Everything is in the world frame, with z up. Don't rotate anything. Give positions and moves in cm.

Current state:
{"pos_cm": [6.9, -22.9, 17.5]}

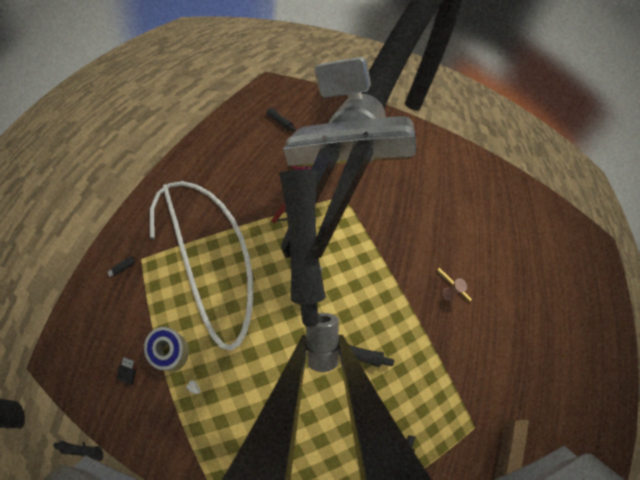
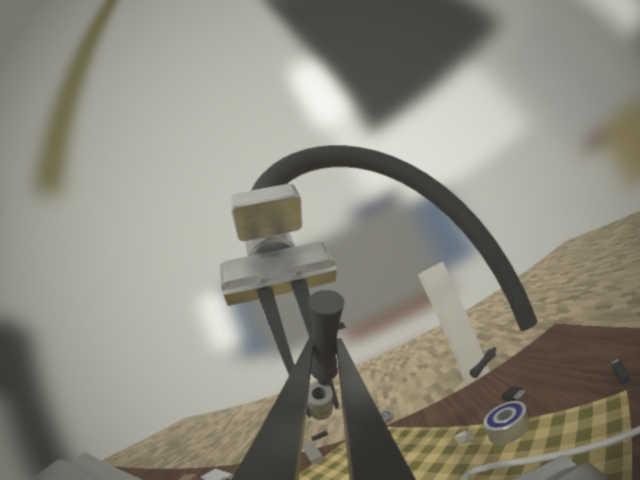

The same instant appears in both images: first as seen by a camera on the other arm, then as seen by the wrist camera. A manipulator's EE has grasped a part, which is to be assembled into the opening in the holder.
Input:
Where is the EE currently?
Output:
[6.9, -22.9, 17.5]
